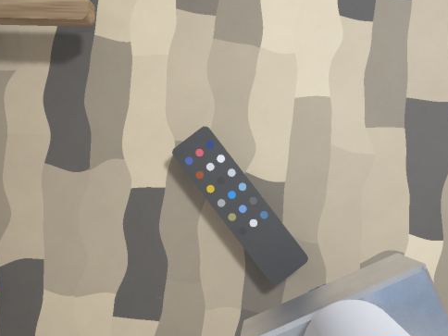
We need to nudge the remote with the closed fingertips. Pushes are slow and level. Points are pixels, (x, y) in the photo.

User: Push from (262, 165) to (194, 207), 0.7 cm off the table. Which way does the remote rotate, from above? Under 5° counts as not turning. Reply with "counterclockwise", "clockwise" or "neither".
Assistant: counterclockwise

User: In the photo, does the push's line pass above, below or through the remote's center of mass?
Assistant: Above it

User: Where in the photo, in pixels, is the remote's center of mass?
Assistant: (240, 205)

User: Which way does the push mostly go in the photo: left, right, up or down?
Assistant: left
